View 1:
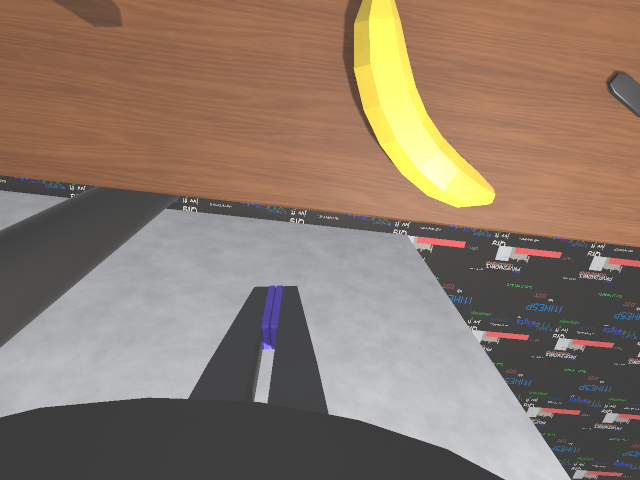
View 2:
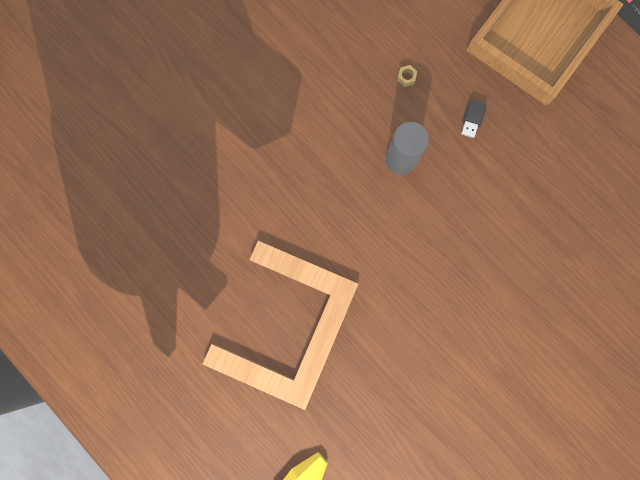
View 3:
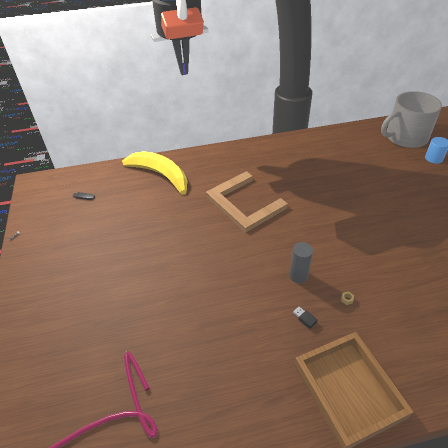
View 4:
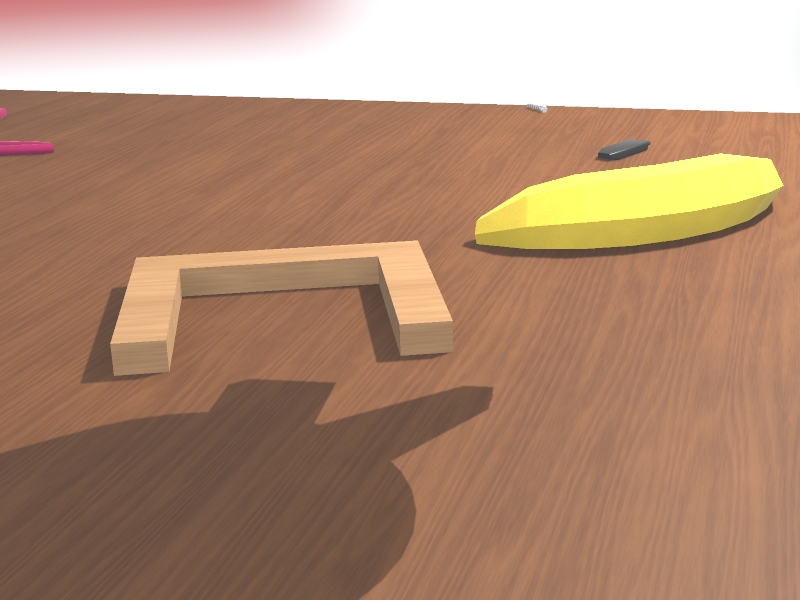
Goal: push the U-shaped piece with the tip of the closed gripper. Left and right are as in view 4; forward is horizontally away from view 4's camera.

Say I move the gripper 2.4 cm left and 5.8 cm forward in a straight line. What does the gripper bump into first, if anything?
Nothing
